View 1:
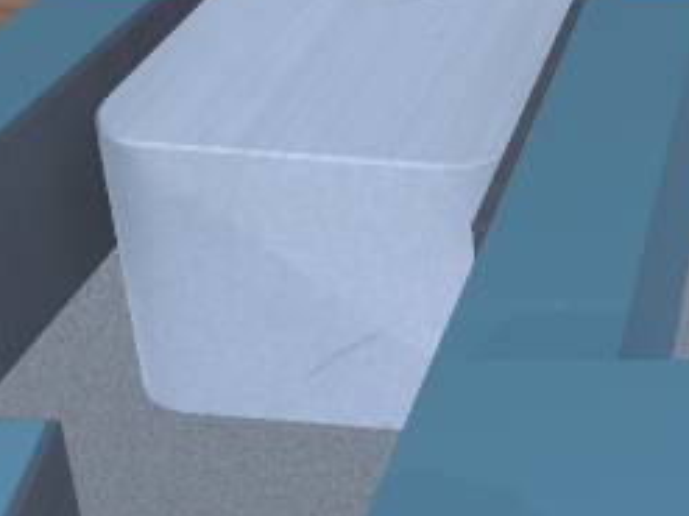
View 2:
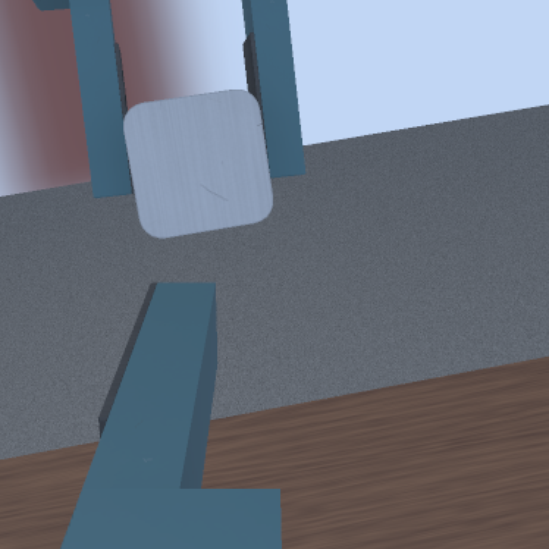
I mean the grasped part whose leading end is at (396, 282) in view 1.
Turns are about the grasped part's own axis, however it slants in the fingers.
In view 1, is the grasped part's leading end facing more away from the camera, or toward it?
away
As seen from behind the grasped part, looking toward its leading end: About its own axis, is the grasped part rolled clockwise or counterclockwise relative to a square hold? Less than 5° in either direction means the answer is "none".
none
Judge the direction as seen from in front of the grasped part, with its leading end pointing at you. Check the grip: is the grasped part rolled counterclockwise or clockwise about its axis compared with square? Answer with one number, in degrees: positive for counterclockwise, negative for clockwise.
3
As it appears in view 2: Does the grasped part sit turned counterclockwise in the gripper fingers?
yes
